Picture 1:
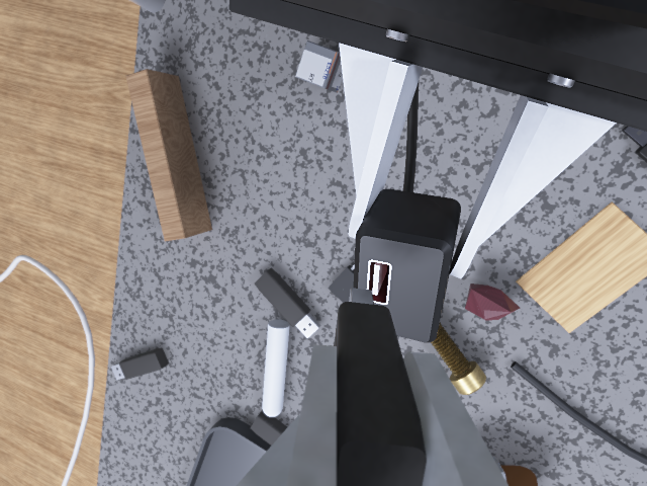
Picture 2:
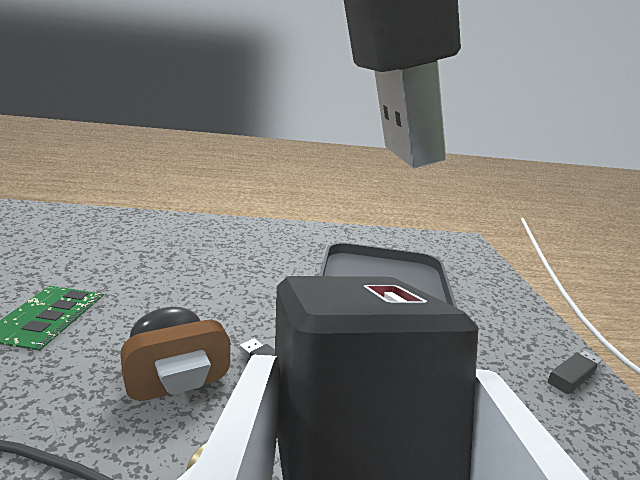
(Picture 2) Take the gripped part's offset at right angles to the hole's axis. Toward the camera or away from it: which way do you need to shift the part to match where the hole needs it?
Away
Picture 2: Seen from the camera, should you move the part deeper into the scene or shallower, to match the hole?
Deeper
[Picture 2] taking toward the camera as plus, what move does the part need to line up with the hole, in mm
-6 mm
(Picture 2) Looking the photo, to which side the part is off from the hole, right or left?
Right
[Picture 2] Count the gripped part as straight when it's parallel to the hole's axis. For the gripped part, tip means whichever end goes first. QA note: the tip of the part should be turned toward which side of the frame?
Left
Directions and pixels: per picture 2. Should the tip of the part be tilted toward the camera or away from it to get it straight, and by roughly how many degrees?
Toward the camera, 24°
